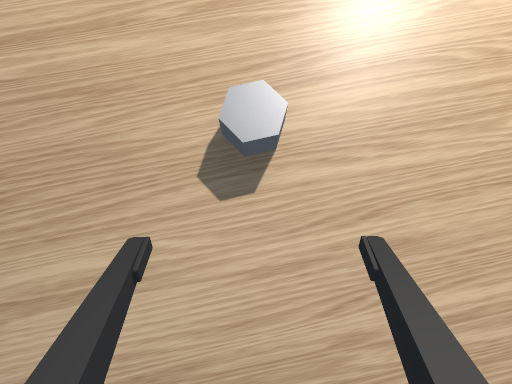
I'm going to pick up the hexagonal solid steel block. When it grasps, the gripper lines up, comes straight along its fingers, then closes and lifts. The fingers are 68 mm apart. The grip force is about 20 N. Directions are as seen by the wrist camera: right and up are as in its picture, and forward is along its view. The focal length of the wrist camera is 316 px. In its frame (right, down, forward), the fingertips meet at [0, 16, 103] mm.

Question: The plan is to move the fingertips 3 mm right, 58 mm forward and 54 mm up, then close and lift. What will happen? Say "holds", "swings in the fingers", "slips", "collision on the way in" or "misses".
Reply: holds
